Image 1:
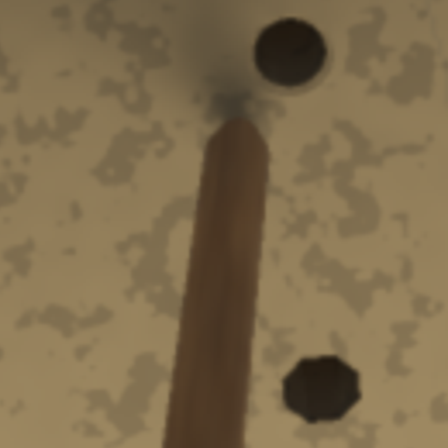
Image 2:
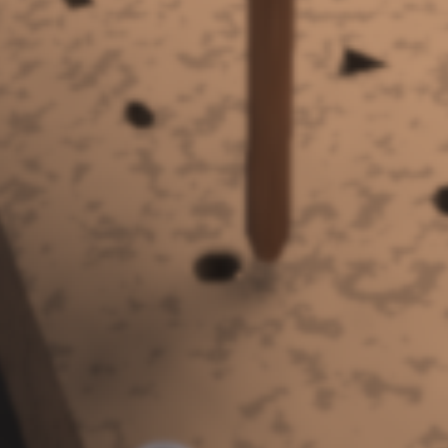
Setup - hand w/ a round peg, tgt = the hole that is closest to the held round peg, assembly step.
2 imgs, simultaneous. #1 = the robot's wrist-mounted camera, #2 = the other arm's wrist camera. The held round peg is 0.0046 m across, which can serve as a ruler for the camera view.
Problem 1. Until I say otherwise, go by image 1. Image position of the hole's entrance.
(290, 55)

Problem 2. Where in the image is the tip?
(239, 136)

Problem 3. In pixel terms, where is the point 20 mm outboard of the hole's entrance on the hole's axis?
(303, 180)

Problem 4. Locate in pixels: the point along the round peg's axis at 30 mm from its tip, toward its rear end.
(211, 372)

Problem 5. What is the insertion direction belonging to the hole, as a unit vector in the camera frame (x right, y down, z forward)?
[0.00, -0.56, 0.83]

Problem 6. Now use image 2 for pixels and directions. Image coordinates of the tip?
(267, 252)

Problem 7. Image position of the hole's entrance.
(216, 263)

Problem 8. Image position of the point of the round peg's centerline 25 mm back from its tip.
(270, 49)

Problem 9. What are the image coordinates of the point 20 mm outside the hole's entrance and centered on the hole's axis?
(203, 99)

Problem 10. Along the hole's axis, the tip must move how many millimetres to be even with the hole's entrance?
3.1 mm

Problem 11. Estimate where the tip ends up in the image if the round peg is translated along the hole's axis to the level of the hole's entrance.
(269, 277)

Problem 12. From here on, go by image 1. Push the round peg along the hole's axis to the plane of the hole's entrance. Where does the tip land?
(238, 118)

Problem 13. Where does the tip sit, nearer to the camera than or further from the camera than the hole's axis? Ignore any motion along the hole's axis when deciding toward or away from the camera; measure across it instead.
further

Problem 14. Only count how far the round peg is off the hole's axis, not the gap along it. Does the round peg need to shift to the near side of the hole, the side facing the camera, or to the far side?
near

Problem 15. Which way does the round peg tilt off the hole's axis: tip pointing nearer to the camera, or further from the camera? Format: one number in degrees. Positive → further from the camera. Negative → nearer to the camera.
-2

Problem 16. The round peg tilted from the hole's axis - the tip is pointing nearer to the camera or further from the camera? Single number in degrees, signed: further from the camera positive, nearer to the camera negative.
-2

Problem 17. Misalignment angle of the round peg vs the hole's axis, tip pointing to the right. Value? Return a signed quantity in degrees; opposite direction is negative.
5

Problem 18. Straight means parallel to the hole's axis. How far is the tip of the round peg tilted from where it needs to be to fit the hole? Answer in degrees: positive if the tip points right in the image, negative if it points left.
+5°
